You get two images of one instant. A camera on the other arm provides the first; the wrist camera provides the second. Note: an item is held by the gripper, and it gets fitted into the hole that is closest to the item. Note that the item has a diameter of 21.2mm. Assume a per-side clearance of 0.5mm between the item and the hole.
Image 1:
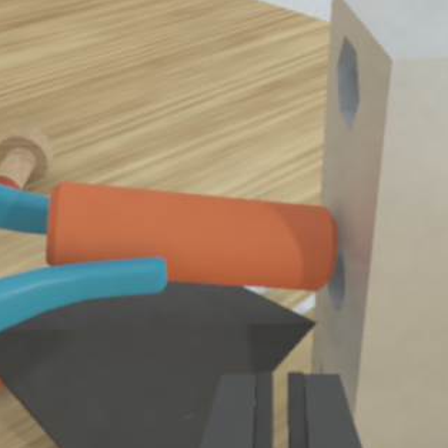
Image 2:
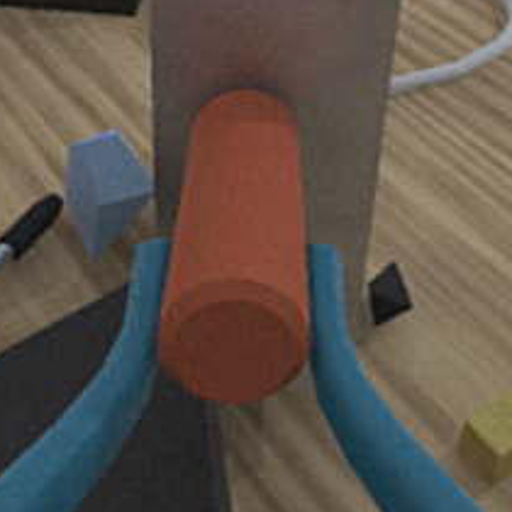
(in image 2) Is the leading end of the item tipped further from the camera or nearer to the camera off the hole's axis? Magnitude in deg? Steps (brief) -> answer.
If it were straight, the item would be seen about 37° from end-on
It's seen about 26° from end-on
Its rear end leans 37 - 26 = 11° nearer to the camera, so its leading end points further from the camera
=> 11° further
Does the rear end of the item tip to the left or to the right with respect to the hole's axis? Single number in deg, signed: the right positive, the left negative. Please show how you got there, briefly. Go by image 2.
Leading end at (245, 133)
50 mm back along its center line: (237, 280)
If it were straight, that would be at (239, 327)
The difference has a component of 3.1 px to the left
At about 6.49 px/mm, that's 3.1 / 6.49 = 0.5 mm
Its rear end leans asin(0.5 / 50) = 1° that way, so its leading end points to the right
=> -1
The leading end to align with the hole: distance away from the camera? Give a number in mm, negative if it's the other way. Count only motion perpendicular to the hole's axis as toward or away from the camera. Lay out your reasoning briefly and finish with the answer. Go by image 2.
Image 2: leading end at (245, 133), hole at (244, 149)
Image 1: leading end at (326, 249), hole at (334, 267)
Let g be the gap along the axis, d the offset away from image 2's camera, and s the offset to the right in image 2
s ≈ 0.1 mm
In image 2 it looks -3.2 mm out along the axis: 0.62 g + 0.79 d = -3.2
In image 1 it looks 1.4 mm out along the axis: 0.98 g + 0.13 d - 0.18 s = 1.4
Solving: g = 2.2 mm, d = -5.8 mm
=> +5.8
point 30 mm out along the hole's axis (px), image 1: (215, 277)
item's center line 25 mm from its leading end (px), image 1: (227, 241)
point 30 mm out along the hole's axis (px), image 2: (241, 253)
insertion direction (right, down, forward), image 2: [-0.04, -0.53, 0.85]
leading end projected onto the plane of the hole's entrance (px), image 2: (246, 127)
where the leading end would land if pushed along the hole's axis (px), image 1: (335, 248)
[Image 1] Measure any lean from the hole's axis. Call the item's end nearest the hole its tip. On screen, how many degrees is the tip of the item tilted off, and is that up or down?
9°, down
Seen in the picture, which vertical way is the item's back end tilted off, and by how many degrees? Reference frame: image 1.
Up, 9°
